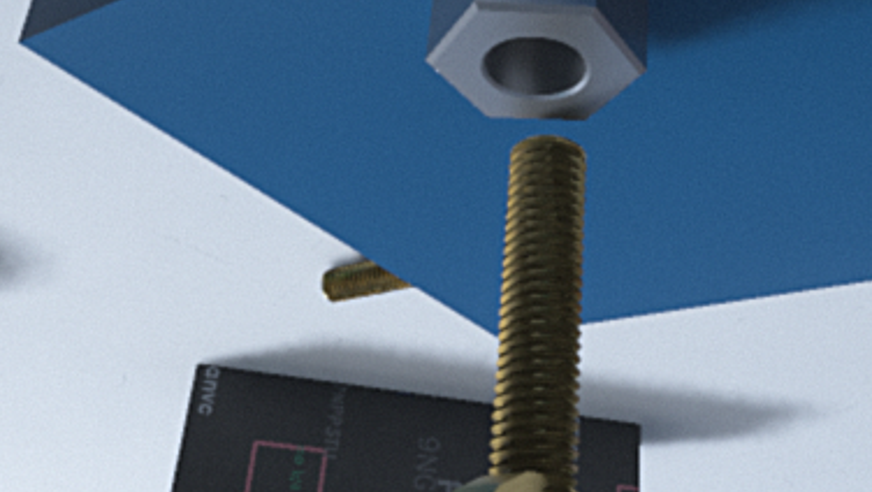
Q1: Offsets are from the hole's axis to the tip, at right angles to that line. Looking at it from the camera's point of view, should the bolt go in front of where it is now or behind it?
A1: front
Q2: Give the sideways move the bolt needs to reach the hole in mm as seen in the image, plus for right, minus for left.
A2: -1.4 mm
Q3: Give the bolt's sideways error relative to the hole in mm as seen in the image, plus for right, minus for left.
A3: +1.4 mm
